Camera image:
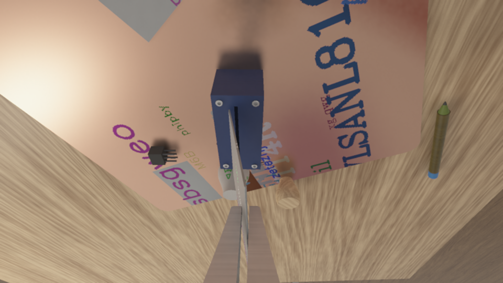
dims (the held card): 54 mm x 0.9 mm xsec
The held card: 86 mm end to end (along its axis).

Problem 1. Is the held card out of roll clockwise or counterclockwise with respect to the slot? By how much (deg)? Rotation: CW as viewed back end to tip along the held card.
counterclockwise, 1°

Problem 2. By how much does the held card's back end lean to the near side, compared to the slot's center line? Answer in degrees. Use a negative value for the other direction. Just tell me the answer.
18

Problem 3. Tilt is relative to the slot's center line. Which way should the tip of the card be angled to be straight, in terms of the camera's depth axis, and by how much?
Toward the camera, 18°

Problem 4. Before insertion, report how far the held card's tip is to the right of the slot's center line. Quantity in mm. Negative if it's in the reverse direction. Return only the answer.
-4
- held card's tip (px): (231, 144)
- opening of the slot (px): (237, 136)
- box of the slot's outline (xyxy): [234, 106, 240, 160]
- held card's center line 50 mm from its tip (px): (238, 185)
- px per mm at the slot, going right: 1.3
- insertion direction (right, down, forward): [0.01, -0.71, 0.71]
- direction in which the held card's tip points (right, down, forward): [-0.16, -0.47, 0.87]
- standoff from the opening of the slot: 9 mm
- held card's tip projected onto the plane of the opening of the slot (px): (232, 136)
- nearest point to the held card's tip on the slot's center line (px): (236, 144)
